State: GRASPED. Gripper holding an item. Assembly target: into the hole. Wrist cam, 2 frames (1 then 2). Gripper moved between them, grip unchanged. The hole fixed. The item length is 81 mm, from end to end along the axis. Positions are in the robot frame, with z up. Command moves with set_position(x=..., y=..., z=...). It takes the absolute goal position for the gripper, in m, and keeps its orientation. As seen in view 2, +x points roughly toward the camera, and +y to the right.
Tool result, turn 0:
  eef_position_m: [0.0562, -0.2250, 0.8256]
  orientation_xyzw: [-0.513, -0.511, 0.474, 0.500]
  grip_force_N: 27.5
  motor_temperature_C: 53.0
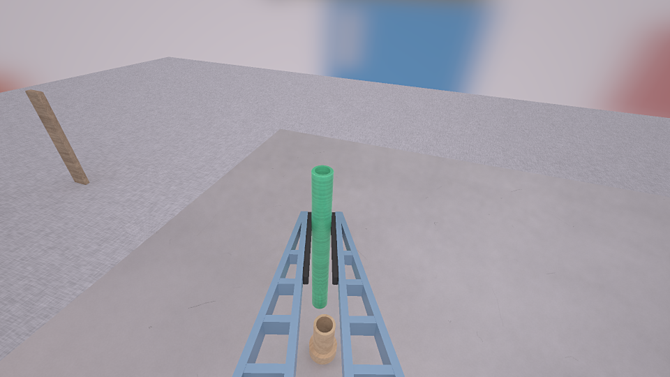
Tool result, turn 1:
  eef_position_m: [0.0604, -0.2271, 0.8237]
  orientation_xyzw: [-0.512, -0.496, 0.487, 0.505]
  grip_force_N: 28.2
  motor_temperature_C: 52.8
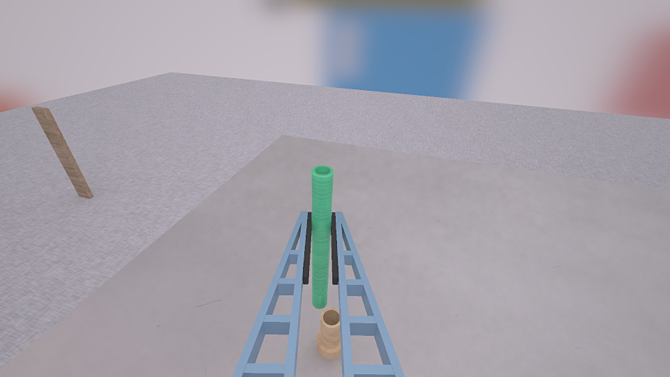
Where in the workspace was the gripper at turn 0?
[0.0562, -0.2250, 0.8256]

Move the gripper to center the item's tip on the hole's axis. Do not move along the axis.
set_position(x=0.0683, y=-0.2212, z=0.8237)

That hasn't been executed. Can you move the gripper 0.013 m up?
set_position(x=0.0604, y=-0.2271, z=0.8367)
